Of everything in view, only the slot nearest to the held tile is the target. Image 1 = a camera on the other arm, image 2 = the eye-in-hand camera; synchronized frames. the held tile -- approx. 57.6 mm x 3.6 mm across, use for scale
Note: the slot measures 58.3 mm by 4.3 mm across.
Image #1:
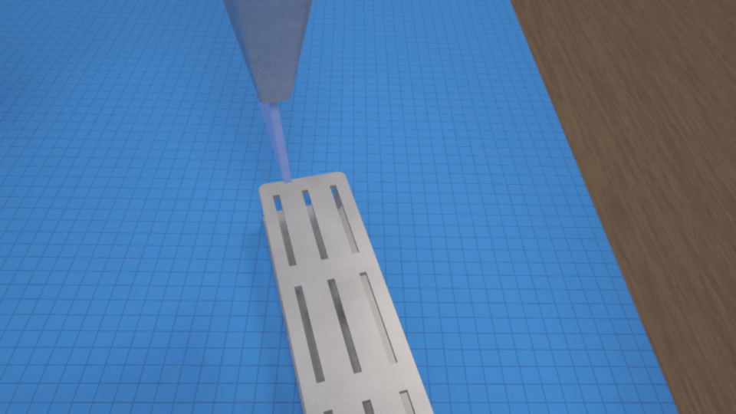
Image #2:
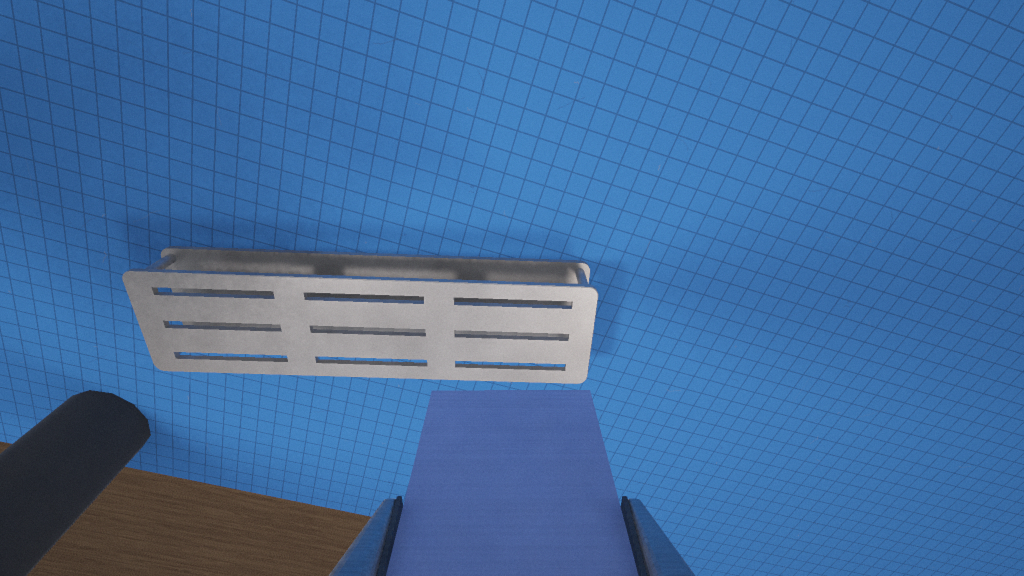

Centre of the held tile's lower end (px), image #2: (511,393)
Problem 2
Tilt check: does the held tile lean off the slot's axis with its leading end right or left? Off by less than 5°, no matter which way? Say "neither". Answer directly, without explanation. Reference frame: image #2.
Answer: neither
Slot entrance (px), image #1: (284,228)
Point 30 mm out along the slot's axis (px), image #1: (280,194)
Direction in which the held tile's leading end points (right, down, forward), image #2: [-0.01, -0.40, 0.92]
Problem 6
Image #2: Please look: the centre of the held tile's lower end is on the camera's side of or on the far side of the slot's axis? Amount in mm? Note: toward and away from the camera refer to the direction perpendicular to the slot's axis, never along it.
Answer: Far side, 1 mm
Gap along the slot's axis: 67 mm
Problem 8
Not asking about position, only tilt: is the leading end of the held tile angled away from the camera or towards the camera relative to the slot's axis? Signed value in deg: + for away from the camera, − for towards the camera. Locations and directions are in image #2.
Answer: 3.5
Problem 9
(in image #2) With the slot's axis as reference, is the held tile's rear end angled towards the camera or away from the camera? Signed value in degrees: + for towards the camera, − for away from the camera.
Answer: 3.5
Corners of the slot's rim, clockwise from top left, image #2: (453,297), (572,301), (572,309), (453,305)
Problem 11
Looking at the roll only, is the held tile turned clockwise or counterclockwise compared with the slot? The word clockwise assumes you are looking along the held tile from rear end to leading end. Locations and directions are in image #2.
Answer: Counterclockwise
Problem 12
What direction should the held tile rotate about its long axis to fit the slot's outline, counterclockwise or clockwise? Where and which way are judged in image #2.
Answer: Clockwise
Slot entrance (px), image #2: (513,303)
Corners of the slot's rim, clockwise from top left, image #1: (272,195), (279,194), (296,265), (289,266)
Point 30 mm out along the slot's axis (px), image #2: (513,336)
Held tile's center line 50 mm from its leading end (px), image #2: (511,505)
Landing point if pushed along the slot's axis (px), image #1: (285,229)
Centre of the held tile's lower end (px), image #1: (275,145)
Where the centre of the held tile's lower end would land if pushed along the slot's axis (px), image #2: (511,304)
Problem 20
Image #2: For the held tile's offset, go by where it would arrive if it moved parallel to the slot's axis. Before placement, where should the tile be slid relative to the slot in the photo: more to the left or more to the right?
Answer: It should be slid more to the right.
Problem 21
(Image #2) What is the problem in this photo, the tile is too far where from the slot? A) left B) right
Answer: A
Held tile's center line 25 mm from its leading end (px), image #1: (268,106)
